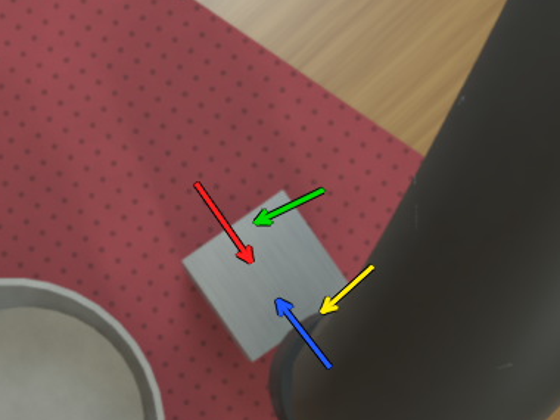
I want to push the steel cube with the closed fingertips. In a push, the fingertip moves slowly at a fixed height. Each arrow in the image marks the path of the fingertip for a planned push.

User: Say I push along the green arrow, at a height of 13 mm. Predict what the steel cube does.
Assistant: It slides, and turns counterclockwise by about 35° (seen from above).
